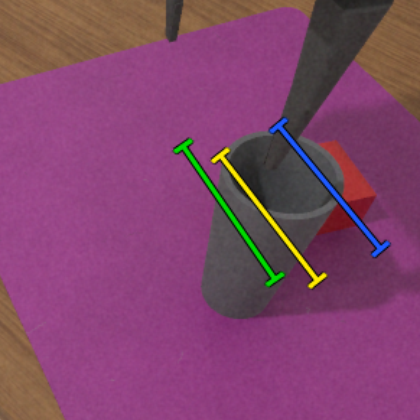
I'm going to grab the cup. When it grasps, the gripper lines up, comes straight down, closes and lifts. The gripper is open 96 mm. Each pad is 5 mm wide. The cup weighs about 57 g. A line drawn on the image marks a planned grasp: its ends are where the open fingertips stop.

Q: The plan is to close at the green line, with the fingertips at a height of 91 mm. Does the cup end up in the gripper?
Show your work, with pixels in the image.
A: Open fingertips: [183, 146] and [274, 279]
Way in: clear.
The fingers overlap it by 18 mm from their tips.
They only catch its edge, so the first finger pushes it aside.
Answer: No.
